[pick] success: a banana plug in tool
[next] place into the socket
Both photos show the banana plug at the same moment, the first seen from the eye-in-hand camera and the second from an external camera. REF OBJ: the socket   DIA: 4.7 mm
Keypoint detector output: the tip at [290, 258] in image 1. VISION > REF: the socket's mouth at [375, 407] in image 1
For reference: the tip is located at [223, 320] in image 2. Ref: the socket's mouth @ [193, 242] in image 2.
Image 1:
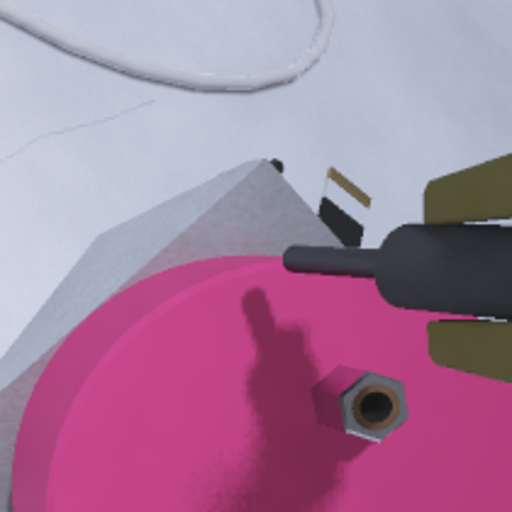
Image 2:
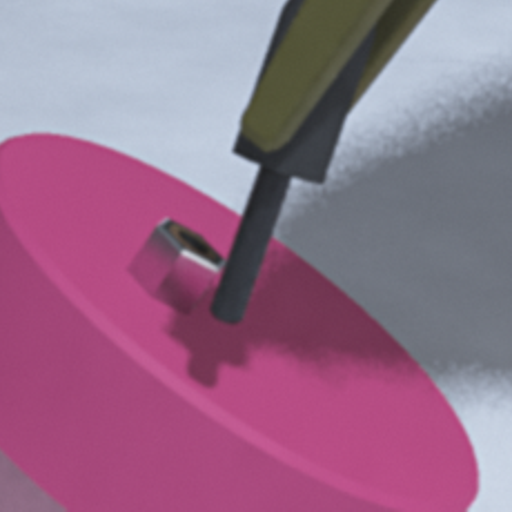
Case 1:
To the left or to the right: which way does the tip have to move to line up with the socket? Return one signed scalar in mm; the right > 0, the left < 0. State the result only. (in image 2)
-8.3
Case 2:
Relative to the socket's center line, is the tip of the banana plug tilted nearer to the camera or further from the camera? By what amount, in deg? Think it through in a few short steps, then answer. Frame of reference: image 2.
If it were straight, the banana plug would be seen about 72° from end-on
It's seen about 79° from end-on
Its rear end leans 79 - 72 = 7° further from the camera, so its tip points nearer to the camera
Final answer: Nearer, 7°
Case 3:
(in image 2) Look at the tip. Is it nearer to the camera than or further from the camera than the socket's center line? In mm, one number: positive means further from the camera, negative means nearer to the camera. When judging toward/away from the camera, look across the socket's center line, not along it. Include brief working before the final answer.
Image 2: tip at [223, 320], socket at [193, 242]
Image 1: tip at [290, 258], socket at [375, 407]
Let g be the gap along the axis, d the offset away from image 2's camera, and s the offset to the right in image 2
s ≈ 8.3 mm
In image 2 it looks -5.0 mm out along the axis: 0.96 g + 0.28 d - 0.01 s = -5.0
In image 1 it looks -17.6 mm across the axis (down is positive): 0.86 d + 0.5 s = -17.6
Solving: g = 2.3 mm, d = -25.3 mm
Final answer: -25.3
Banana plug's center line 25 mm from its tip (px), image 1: [463, 269]
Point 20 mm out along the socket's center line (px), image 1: [478, 434]
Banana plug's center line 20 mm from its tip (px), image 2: [283, 150]
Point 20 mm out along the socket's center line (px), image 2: [281, 114]
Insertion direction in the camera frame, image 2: [-0.56, 0.82, 0.12]
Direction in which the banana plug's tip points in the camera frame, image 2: [-0.33, 0.94, -0.01]
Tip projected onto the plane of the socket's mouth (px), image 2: [213, 334]
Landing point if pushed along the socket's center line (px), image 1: [282, 258]
